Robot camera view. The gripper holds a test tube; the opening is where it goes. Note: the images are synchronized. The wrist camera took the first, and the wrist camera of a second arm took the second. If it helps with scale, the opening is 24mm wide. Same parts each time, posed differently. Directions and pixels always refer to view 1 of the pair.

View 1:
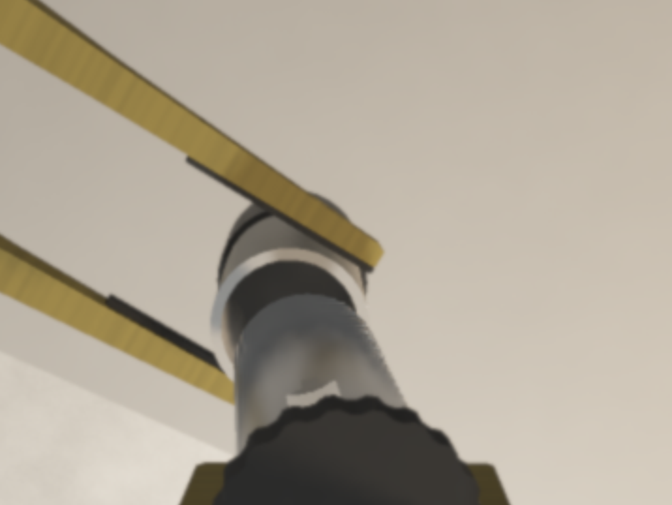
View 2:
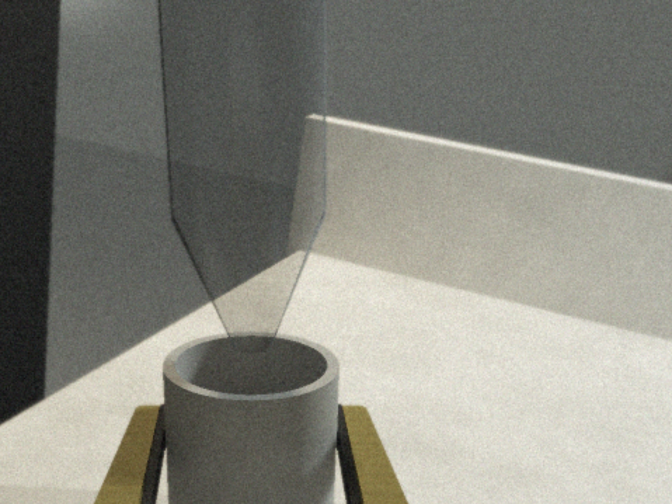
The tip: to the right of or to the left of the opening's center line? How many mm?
1.7 mm right
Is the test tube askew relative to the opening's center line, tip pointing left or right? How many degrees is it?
3 deg left
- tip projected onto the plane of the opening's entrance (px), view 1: [300, 336]

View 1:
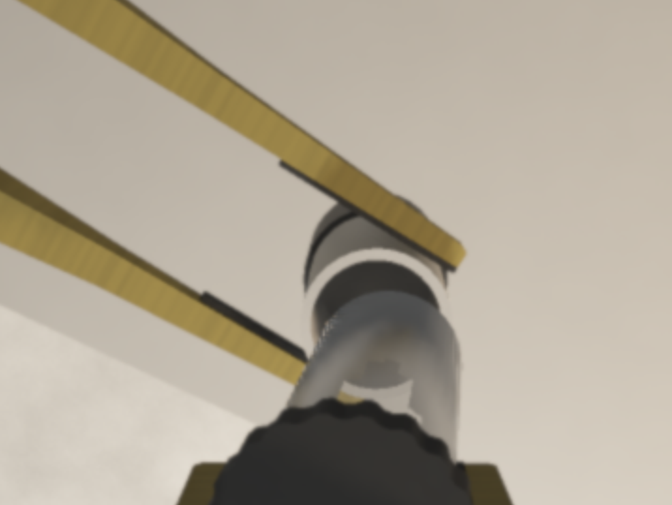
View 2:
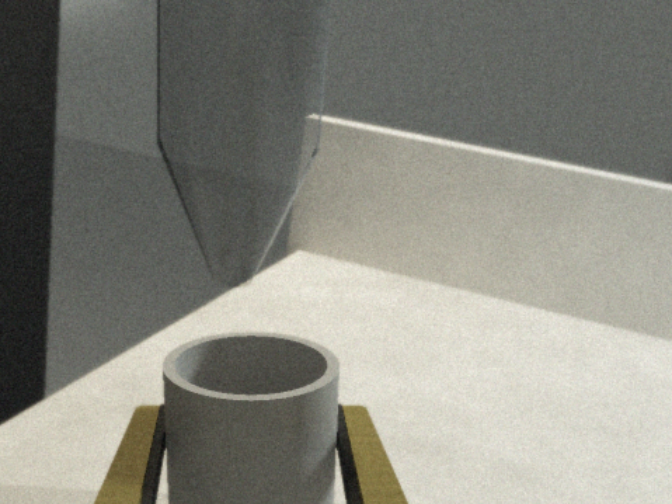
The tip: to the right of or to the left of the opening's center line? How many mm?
3.4 mm right
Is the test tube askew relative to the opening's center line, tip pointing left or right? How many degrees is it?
5 deg right
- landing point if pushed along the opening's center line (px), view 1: [395, 318]

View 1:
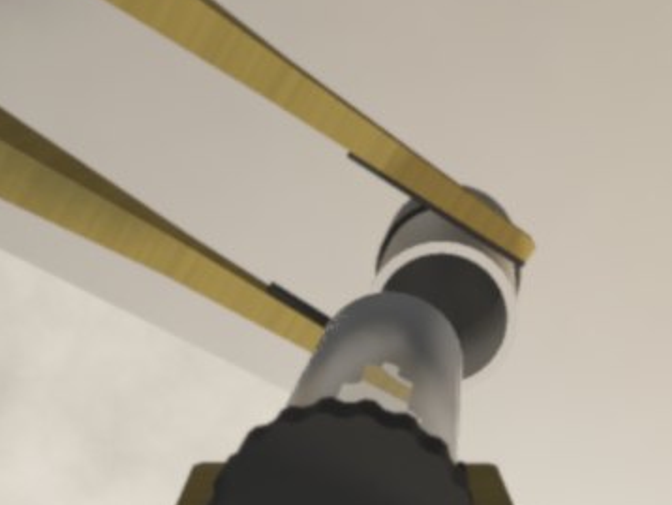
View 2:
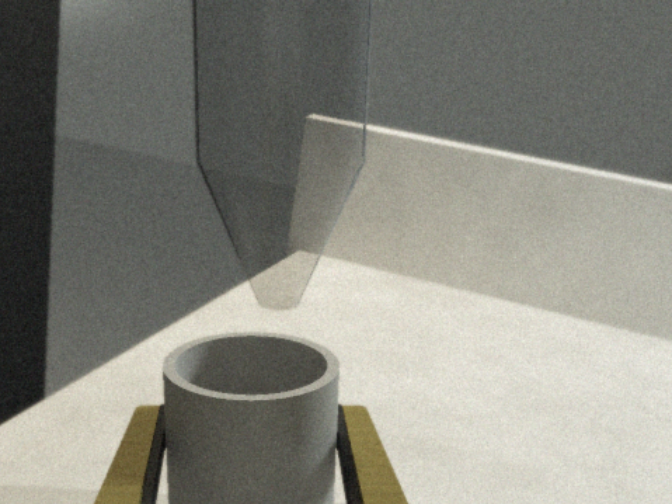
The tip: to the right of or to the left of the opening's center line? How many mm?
7.1 mm left
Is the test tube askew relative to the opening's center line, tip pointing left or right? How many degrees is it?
0 deg
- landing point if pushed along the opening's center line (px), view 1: [401, 320]
